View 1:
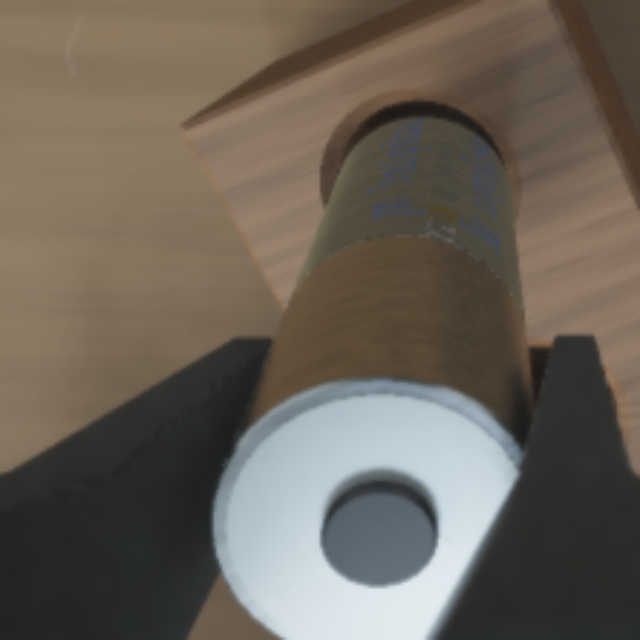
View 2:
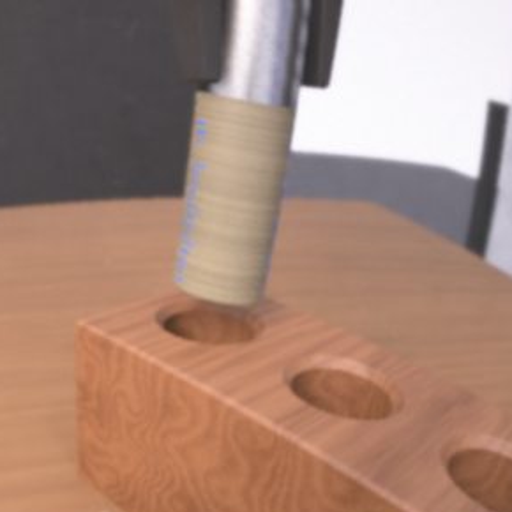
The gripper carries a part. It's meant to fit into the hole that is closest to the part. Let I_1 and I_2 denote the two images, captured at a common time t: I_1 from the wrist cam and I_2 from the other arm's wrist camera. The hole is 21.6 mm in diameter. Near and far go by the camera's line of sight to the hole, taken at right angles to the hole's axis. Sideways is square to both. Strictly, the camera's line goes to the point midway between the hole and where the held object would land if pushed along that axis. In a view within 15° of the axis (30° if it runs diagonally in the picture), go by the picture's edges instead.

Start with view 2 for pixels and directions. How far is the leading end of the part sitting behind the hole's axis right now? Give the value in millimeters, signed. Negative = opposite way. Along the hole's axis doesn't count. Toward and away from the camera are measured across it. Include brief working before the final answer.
View 2: tip at [217, 289], hole at [209, 320]
View 1: tip at [424, 201], hole at [421, 187]
Let g be the gap along the axis, d the offset away from view 2's camera, and s the offset to the right in view 2
s ≈ 1.2 mm
In view 2 it looks 7.3 mm out along the axis: 0.92 g + 0.39 d = 7.3
In view 1 it looks 1.3 mm out along the axis: 0.32 g - 0.95 d - 0.02 s = 1.3
Solving: g = 7.5 mm, d = 1.1 mm
Answer: 1.1
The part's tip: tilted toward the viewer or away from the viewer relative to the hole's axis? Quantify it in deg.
3° toward
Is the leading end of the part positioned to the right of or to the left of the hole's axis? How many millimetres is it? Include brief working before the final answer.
Tip at [217, 289], hole at [209, 320]
Gap along the axis ≈ 7.5 mm
Pushed straight in, it lands at [215, 319]
Its miss has a component of 5.1 px to the right
Scale that way ≈ 4.32 px/mm
Offset = 5.1 / 4.32 = 1.2 mm
Answer: 1.2 mm right
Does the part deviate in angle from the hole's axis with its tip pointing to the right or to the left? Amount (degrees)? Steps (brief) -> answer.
Tip at [217, 289]
50 mm back along its center line: [251, 68]
If it were straight, that would be at [228, 65]
The difference has a component of 23.4 px to the right
At about 4.92 px/mm, that's 23.4 / 4.92 = 4.8 mm
Its tail end leans asin(4.8 / 50) = 6° that way, so its tip points to the left
Answer: 6° left
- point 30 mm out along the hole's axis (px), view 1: [376, 271]
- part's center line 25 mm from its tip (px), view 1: [414, 275]
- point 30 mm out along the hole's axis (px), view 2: [218, 192]
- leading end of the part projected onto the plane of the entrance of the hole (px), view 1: [433, 183]
